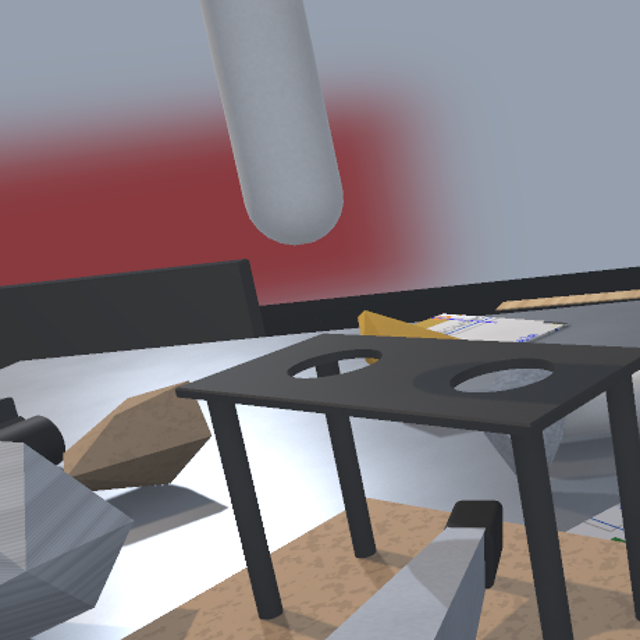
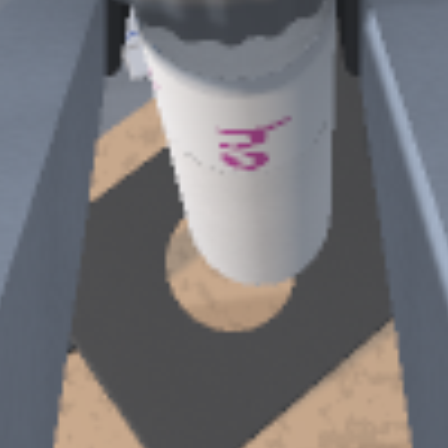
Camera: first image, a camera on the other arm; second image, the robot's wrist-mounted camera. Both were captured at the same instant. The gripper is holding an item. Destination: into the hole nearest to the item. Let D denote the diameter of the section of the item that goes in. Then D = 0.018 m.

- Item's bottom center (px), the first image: (304, 243)
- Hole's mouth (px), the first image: (335, 363)
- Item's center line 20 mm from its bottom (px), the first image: (281, 137)
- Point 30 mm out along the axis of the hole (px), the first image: (304, 212)
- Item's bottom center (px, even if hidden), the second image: (261, 226)
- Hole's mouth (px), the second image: (231, 261)
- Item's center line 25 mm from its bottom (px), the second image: (254, 173)
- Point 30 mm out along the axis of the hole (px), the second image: (253, 205)
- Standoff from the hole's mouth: 24 mm
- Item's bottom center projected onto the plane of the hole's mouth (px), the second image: (243, 270)
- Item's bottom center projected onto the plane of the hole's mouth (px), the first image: (329, 366)
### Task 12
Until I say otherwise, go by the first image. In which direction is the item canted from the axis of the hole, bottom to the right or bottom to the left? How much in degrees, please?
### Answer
1° right
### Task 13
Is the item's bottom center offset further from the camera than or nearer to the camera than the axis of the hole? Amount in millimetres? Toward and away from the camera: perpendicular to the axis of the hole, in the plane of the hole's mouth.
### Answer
2 mm nearer
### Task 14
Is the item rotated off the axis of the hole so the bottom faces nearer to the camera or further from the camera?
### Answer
Nearer
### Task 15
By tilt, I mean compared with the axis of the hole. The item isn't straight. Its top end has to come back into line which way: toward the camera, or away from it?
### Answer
toward
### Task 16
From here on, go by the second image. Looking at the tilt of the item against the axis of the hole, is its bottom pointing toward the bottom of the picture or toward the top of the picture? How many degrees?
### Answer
0°
